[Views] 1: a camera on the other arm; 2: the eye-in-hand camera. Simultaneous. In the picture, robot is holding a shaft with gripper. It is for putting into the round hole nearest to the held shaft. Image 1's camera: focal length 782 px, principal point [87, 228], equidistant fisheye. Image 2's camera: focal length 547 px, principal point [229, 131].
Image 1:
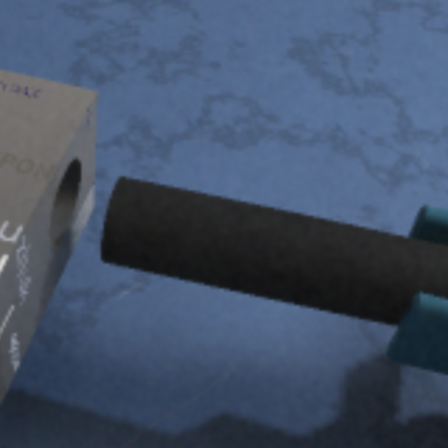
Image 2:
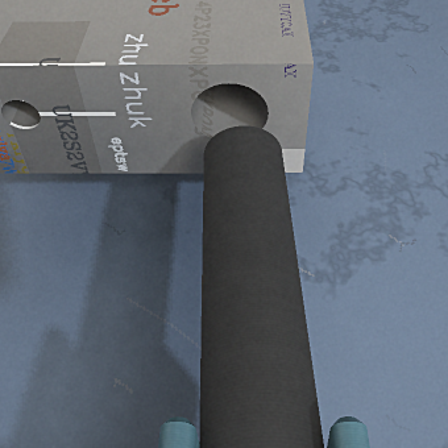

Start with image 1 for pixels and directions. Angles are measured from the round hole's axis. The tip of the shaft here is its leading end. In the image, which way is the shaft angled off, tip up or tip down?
Tip down
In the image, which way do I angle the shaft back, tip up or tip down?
Tip up
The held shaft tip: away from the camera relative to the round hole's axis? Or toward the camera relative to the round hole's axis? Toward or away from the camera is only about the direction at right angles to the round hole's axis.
Away
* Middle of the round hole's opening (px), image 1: [66, 202]
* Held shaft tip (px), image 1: [112, 219]
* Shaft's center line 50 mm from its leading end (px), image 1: [327, 265]
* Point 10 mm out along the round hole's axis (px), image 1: [108, 213]
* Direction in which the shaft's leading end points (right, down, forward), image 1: [-0.96, -0.21, 0.20]
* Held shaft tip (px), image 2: [242, 155]
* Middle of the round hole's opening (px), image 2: [229, 114]
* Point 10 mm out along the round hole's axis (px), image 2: [229, 140]
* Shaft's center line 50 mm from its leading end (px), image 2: [254, 337]
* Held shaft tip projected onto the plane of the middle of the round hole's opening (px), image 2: [242, 128]
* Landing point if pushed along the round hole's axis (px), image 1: [71, 208]
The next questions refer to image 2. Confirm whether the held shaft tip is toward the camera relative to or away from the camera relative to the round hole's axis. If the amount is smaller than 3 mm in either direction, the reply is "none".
Away
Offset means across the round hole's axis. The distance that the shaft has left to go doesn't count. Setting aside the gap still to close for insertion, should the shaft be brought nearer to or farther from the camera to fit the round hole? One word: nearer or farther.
nearer
